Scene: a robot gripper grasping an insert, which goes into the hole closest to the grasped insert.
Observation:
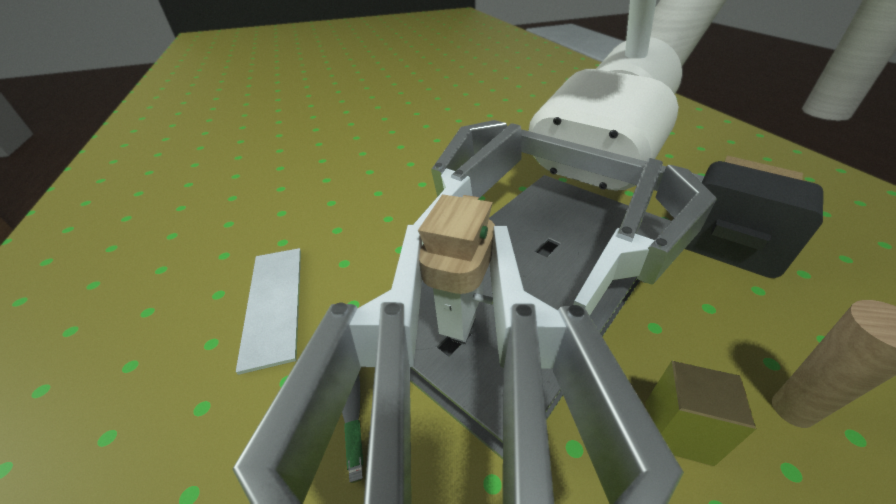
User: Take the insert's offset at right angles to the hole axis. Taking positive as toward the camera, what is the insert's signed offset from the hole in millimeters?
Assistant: -4.9 mm

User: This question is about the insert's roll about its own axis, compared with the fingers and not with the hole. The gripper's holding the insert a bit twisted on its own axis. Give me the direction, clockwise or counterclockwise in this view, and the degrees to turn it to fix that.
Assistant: Counterclockwise, 20°

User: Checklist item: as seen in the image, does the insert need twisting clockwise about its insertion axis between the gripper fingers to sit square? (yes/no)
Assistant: No

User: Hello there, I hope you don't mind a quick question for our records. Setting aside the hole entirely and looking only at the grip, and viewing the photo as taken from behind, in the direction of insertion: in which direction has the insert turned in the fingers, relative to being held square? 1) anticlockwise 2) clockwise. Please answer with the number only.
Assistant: 2

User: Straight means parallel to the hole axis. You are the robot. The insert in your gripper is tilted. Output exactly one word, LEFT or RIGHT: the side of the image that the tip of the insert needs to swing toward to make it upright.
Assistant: LEFT

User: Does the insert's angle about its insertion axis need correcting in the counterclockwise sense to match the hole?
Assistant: No.

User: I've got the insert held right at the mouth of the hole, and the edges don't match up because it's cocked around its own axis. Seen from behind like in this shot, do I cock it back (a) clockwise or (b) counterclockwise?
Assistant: a

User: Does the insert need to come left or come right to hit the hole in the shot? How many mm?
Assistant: Left, 4.6 mm

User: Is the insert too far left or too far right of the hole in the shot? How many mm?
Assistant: Right, 4.6 mm
